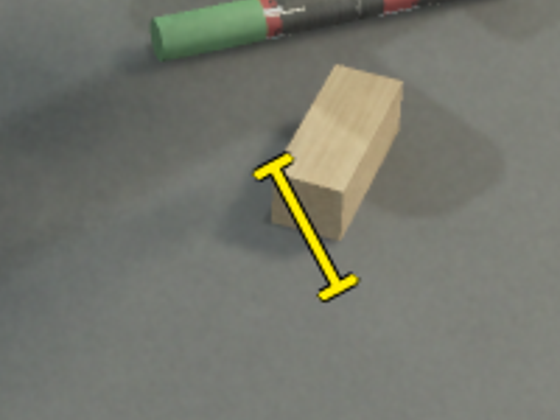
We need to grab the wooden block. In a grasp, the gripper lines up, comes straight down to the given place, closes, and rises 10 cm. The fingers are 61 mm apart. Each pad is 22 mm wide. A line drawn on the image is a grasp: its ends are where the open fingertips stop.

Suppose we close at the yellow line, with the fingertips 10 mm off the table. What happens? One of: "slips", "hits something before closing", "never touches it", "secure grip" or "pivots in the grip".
hits something before closing
